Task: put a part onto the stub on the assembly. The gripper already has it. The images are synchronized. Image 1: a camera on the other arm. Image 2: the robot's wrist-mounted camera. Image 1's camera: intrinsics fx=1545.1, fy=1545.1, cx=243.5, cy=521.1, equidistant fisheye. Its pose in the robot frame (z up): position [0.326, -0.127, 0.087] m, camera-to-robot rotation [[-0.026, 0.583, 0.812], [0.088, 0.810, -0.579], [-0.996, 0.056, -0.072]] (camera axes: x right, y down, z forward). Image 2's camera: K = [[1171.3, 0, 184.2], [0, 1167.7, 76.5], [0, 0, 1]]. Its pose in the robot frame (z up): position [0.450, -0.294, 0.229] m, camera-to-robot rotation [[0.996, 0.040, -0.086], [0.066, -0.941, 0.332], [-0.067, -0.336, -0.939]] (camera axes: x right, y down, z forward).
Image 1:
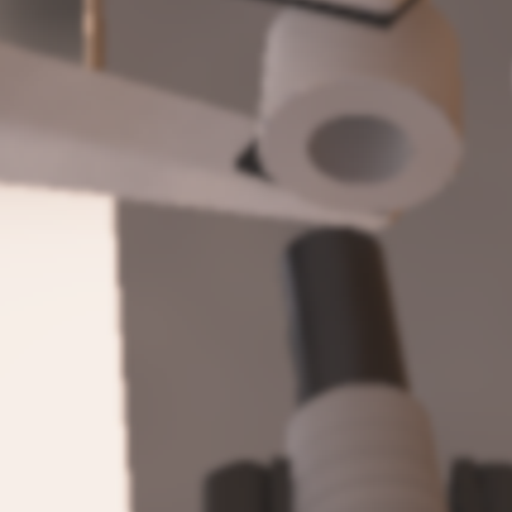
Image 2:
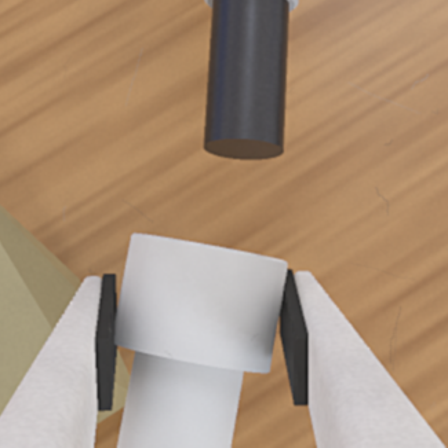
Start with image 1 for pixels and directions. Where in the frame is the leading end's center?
(359, 150)

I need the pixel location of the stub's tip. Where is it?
(332, 263)

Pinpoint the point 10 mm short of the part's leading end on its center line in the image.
(362, 88)

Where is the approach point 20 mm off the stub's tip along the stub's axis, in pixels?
(313, 145)

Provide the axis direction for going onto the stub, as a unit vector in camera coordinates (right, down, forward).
[0.07, 0.81, -0.58]

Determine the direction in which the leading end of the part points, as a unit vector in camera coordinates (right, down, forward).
[-0.08, 0.88, -0.48]

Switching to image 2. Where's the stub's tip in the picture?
(243, 149)

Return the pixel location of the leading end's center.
(209, 247)

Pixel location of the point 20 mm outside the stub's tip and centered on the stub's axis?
(236, 285)

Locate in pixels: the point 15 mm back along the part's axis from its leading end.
(191, 350)

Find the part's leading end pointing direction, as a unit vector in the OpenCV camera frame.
[0.18, -0.97, 0.16]

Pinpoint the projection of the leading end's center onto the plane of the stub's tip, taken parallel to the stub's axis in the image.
(215, 156)

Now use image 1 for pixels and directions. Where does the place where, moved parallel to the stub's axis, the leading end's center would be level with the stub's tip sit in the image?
(375, 234)

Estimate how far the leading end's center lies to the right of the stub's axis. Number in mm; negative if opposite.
+5.2

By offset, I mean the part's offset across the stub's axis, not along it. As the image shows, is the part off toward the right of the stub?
Yes

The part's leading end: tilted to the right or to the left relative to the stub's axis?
Left

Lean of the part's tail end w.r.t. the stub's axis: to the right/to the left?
Right

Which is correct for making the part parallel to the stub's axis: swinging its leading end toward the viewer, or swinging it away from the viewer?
Toward

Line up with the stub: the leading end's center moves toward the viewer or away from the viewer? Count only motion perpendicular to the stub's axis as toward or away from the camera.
Away

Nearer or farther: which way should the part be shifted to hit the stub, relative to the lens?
Farther

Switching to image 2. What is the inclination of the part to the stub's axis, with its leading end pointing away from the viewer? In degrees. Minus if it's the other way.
-9
